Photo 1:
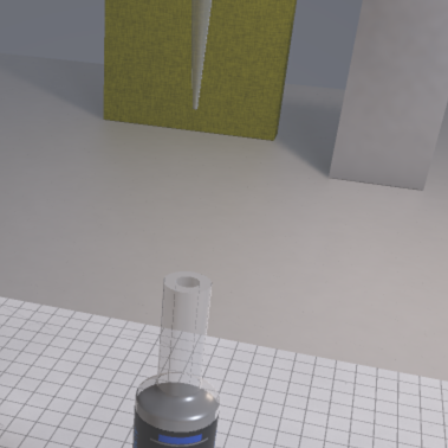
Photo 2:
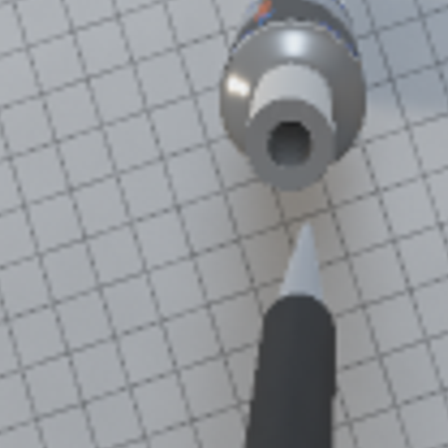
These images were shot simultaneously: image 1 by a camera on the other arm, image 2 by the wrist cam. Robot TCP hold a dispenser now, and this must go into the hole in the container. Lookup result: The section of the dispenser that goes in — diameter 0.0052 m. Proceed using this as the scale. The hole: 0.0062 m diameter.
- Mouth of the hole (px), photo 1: [187, 281]
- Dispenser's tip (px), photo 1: [194, 108]
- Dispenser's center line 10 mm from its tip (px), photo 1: [198, 58]
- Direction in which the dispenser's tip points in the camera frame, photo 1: [-0.03, 0.85, 0.53]
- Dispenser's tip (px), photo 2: [307, 228]
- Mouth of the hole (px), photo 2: [289, 144]
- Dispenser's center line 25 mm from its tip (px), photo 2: [300, 308]
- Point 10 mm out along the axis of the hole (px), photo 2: [288, 159]
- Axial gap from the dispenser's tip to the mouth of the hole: 42.2 mm
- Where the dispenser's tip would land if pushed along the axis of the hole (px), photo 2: [307, 148]
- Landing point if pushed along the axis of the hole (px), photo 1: [180, 284]
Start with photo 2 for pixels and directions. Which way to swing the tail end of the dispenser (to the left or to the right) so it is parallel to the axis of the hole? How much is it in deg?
1.2 degrees right
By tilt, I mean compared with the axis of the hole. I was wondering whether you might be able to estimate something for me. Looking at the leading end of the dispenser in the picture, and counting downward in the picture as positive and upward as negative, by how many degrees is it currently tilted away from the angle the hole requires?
-2.0°
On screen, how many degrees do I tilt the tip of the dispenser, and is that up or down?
2.0°, down
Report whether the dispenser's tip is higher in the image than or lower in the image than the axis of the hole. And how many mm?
0.6 mm lower
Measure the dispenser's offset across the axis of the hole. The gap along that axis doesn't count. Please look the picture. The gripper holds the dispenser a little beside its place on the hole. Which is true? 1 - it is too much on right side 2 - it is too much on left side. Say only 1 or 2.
1
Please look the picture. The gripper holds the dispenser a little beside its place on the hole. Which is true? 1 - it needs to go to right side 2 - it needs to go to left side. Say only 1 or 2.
2
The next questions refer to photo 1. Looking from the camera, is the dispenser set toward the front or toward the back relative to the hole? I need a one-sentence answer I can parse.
It is set toward the front.
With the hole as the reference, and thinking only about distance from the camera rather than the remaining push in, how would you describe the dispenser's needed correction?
Further from the camera
